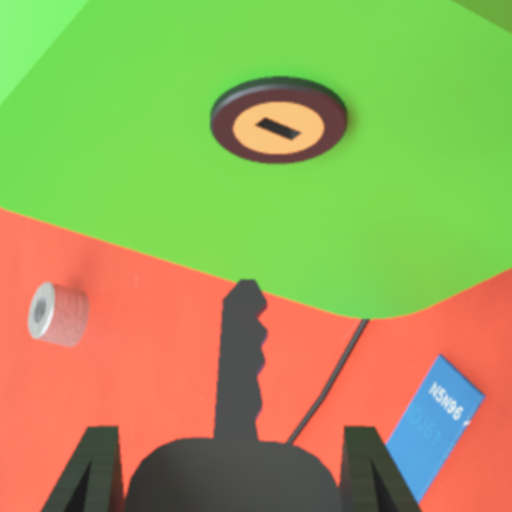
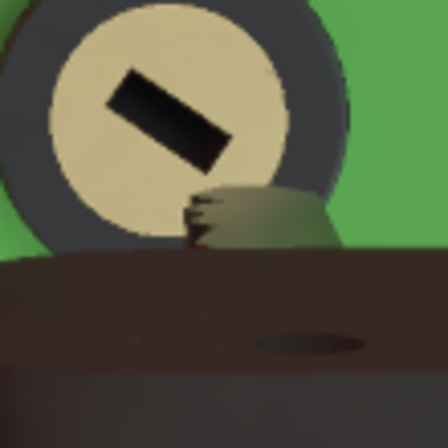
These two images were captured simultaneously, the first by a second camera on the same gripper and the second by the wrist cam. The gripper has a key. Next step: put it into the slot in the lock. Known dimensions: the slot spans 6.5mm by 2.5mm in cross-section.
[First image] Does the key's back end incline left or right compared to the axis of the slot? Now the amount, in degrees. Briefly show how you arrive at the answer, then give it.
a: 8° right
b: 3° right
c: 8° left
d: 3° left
Tip at (248, 282)
30 mm back along its center line: (233, 507)
If it were straight, that would be at (246, 506)
The difference has a component of 12.8 px left
At about 8.15 px/mm, that's 12.8 / 8.15 = 1.6 mm
Its back end leans asin(1.6 / 30) = 3° that way, so its tip points right
Final answer: d

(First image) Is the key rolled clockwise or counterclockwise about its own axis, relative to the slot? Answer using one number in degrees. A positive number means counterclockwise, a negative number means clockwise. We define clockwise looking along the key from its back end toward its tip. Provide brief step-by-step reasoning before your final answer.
Across its tip, its midline runs from (240, 282) to (255, 283)
Matched to the slot, that would run from (242, 280) to (253, 284)
So it's rolled about 35° counterclockwise
Final answer: 35

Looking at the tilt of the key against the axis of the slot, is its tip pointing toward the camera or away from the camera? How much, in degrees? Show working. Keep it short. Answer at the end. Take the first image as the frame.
Tip at (248, 282)
30 mm back along its center line: (233, 507)
If it were straight, that would be at (246, 506)
The difference has a component of 1.5 px away from the camera
At about 2.05 px/mm, that's 1.5 / 2.05 = 0.7 mm
Its back end leans asin(0.7 / 30) = 1° that way, so its tip points toward the camera
Final answer: toward, 1°

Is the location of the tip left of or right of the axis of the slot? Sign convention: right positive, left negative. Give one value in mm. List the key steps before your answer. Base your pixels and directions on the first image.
Tip at (248, 282), slot at (278, 128)
Gap along the axis ≈ 23.4 mm
Pushed straight in, it lands at (249, 125)
Its miss has a component of 29.4 px left
Scale that way ≈ 7.34 px/mm
Offset = 29.4 / 7.34 = 4.0 mm
Final answer: -4.0

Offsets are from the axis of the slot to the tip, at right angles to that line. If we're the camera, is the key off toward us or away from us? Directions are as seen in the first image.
toward us

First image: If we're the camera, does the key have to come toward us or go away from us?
away from us
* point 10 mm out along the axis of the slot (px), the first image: (278, 193)
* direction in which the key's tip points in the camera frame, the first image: [0.06, -0.96, 0.26]
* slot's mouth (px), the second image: (168, 121)
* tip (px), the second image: (245, 209)
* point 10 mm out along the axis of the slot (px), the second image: (164, 150)
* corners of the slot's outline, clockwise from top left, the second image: (131, 66), (234, 136), (206, 176), (103, 105)
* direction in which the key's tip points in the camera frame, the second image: [-0.06, -0.15, 0.99]
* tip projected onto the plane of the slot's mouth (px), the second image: (246, 133)
